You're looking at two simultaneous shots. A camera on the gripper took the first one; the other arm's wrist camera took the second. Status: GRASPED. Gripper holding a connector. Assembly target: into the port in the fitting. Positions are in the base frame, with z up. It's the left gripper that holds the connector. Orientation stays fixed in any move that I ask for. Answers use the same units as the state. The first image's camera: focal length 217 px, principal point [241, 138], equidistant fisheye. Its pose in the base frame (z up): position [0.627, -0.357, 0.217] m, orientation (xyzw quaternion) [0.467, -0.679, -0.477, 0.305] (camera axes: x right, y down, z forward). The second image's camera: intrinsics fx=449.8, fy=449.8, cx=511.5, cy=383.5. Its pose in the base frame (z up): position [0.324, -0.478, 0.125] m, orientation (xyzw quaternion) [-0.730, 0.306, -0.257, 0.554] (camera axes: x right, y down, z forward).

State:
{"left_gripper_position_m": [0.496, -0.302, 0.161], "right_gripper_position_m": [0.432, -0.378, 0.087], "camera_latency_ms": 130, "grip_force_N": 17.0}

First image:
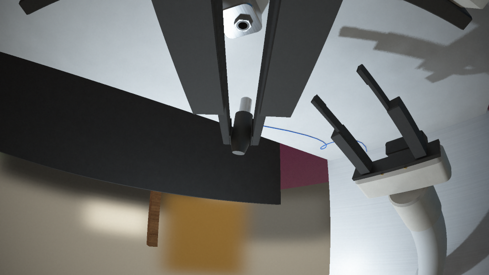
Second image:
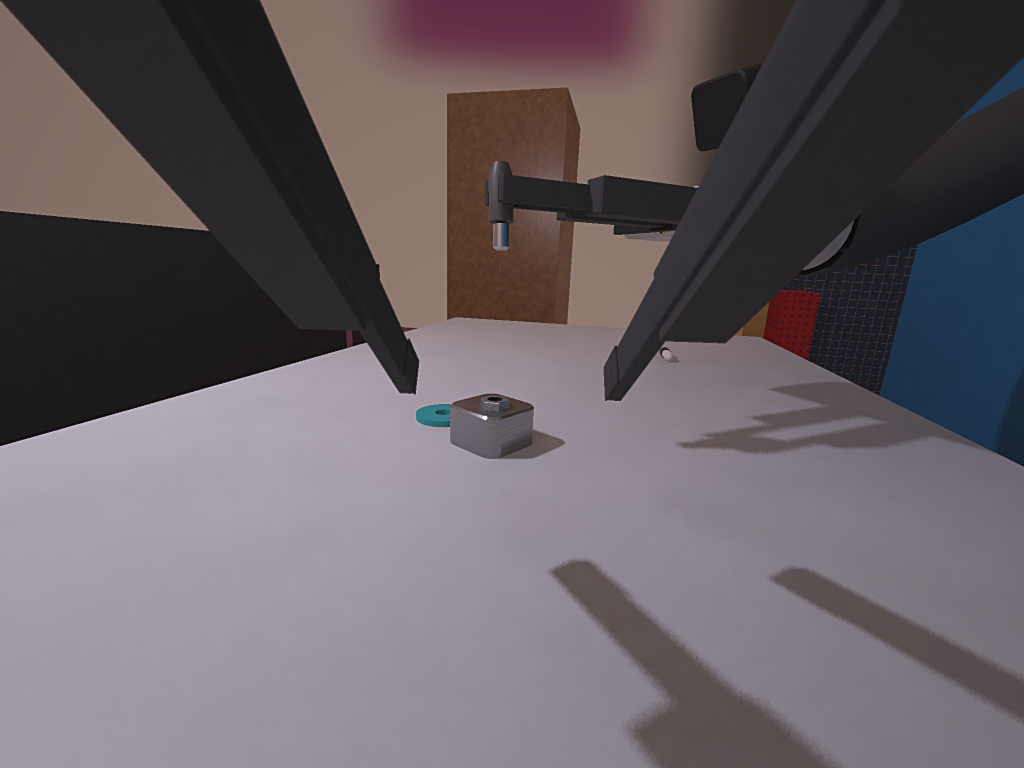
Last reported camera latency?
130 ms
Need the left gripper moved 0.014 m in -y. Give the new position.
[0.496, -0.316, 0.161]
